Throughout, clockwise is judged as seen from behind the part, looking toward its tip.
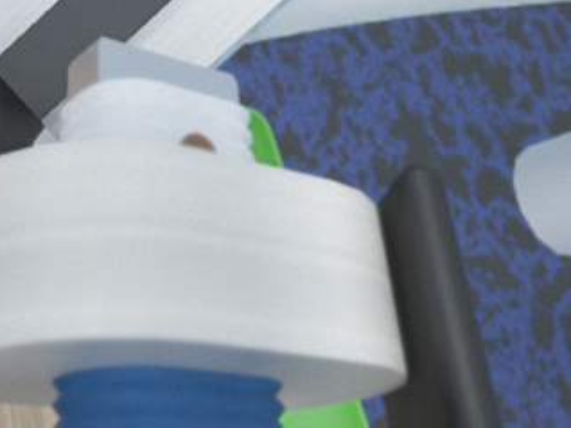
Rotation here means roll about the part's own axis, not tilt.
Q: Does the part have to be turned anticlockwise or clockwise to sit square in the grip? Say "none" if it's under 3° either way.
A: Anticlockwise
